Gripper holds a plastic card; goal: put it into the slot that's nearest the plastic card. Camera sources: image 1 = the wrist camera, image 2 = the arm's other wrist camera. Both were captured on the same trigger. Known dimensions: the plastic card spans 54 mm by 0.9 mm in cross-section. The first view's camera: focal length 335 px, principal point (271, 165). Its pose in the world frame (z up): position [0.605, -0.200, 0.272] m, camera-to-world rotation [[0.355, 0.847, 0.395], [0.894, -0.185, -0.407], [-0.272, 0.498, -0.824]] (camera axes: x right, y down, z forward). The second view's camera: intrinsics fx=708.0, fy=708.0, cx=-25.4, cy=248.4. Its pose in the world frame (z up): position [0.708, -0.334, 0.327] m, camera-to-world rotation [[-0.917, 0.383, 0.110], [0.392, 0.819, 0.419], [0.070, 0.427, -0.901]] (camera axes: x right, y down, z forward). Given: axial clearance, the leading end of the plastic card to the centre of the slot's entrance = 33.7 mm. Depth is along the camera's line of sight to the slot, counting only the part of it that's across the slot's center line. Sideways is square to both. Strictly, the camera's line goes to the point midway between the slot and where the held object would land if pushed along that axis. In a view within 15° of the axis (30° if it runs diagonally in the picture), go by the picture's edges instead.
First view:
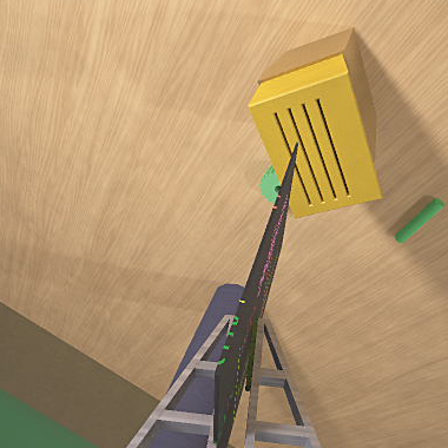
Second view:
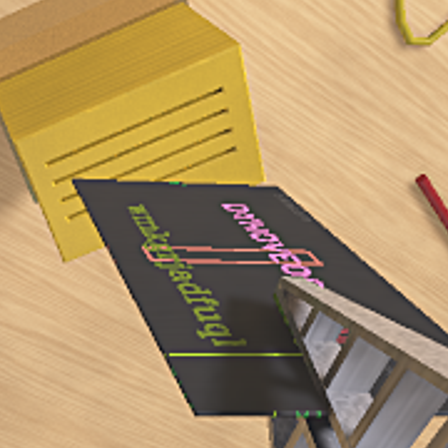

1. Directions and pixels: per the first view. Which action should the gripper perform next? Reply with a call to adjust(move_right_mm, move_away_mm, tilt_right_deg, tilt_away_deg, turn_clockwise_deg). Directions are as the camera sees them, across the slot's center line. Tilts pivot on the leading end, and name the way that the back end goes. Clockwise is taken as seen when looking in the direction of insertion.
adjust(0.1, 0.1, 5, -3, -27)
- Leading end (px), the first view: (288, 198)
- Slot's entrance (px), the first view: (293, 162)
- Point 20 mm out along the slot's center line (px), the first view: (291, 182)
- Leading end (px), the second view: (175, 183)
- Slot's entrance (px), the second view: (133, 128)
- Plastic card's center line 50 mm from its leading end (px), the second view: (263, 286)
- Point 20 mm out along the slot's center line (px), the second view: (156, 159)
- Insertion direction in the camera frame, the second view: [-0.13, -0.55, 0.82]
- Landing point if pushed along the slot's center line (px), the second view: (133, 128)
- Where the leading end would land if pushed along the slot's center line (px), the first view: (293, 162)
